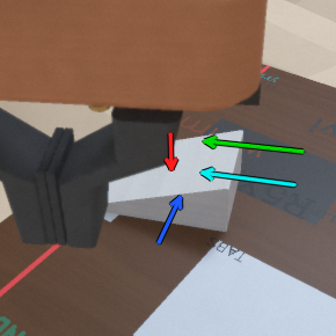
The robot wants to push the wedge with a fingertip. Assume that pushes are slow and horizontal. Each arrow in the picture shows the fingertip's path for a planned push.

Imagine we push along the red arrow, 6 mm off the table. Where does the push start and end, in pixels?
From (170, 134) to (171, 168)

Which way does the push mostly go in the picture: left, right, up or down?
down

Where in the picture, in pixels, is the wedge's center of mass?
(184, 178)

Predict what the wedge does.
It slides, and turns counterclockwise by about 5° (seen from above).
